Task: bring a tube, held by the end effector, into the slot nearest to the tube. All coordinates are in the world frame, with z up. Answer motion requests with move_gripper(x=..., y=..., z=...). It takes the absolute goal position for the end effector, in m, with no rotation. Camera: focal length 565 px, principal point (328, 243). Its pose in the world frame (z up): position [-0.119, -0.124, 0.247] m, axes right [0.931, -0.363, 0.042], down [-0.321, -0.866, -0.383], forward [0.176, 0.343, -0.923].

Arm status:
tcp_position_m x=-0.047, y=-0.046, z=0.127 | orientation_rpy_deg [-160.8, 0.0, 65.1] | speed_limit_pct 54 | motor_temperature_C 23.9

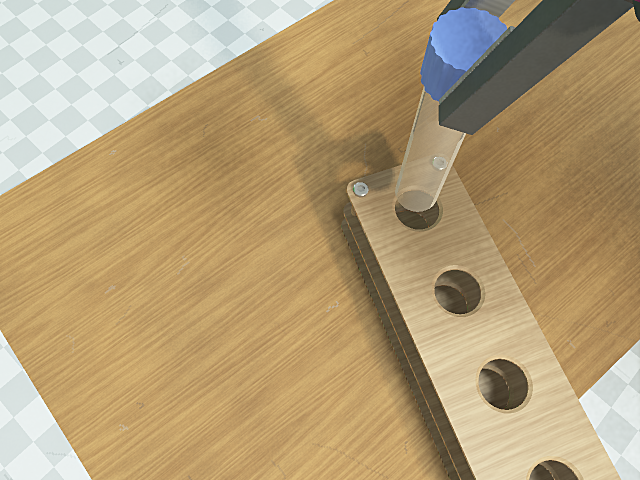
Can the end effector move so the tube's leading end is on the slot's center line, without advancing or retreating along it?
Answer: move_gripper(x=-0.041, y=-0.044, z=0.127)
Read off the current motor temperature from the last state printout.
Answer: 23.9 C
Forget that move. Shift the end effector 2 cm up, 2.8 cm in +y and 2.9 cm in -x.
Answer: move_gripper(x=-0.076, y=-0.018, z=0.147)
